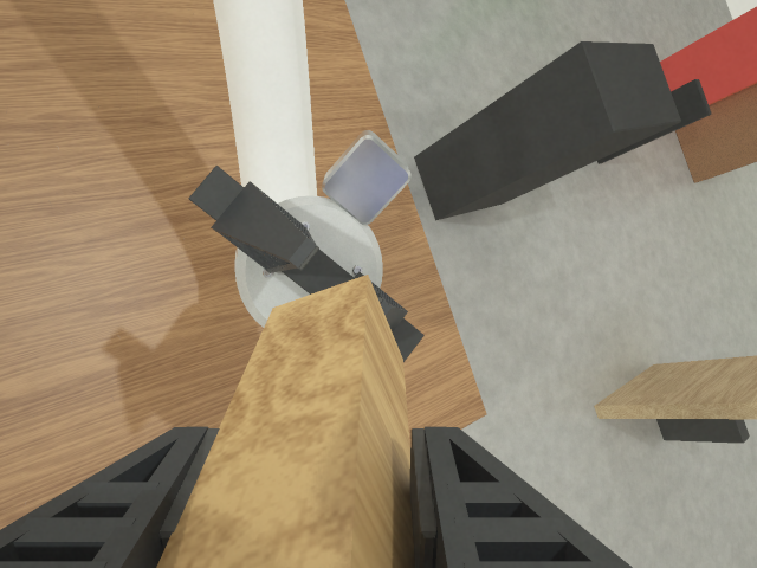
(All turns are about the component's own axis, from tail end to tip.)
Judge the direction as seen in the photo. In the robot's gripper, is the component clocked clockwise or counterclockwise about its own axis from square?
Counterclockwise
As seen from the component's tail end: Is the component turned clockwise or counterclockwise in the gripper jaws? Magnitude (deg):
Counterclockwise, 21°
